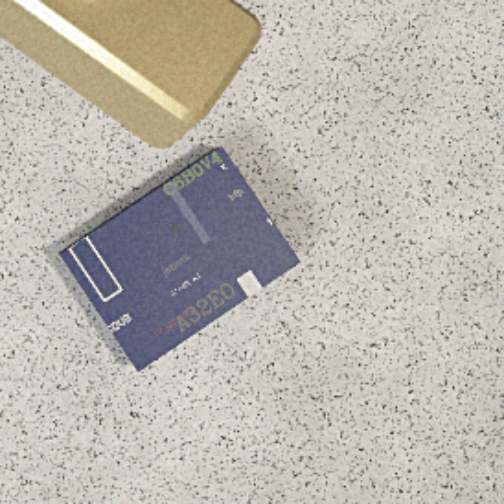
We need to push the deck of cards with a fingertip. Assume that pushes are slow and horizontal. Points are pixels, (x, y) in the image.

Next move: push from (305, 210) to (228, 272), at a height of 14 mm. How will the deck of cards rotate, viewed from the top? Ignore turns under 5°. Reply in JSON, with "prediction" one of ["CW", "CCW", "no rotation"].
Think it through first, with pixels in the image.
In the image, it goes mostly left.
The center of mass is at (177, 257).
The push's line passes below the center of mass.
Pushing left, below the center of mass, turns it clockwise.
Answer: {"prediction": "CW"}
